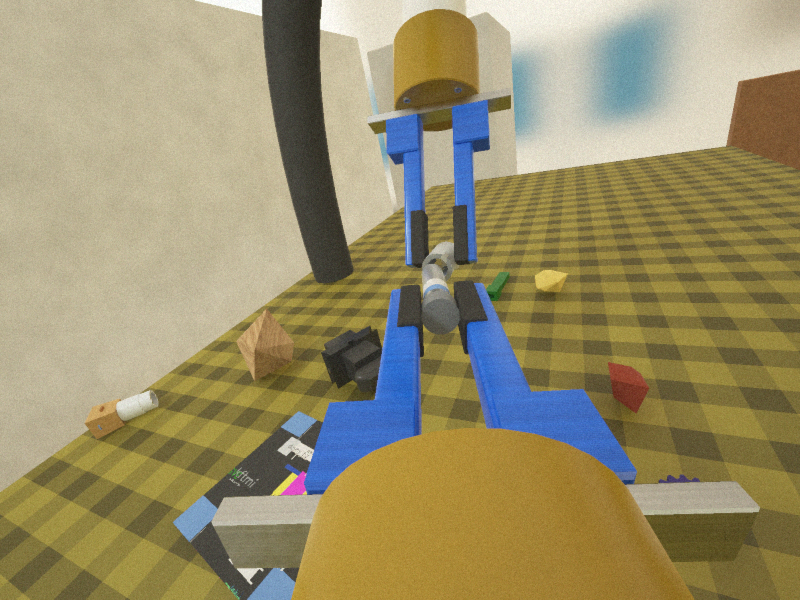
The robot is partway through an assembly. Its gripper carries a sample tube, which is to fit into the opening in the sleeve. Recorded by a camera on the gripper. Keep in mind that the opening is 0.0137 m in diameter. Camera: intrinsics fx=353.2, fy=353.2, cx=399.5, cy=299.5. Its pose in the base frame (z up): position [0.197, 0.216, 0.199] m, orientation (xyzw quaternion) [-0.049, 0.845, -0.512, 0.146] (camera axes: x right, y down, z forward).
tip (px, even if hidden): (432, 273)
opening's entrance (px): (437, 269)
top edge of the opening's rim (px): (437, 258)
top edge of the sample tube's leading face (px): (432, 264)
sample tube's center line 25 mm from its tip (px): (434, 284)
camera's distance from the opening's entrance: 22.6 cm
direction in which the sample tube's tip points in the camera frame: [0.04, -0.30, 0.95]
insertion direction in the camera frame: [0.26, -0.33, 0.91]
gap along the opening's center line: 7.1 mm
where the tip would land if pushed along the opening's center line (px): (434, 270)

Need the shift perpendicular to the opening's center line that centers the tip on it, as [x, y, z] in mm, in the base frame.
[-2.0, -0.1, 1.0]

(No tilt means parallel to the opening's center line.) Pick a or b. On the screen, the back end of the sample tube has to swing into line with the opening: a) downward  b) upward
a

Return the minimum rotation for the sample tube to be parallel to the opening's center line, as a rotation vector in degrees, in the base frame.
[-1, 2, -13]

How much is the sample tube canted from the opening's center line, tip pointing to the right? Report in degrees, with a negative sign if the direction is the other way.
-13

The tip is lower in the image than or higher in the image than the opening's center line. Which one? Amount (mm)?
1.3 mm lower
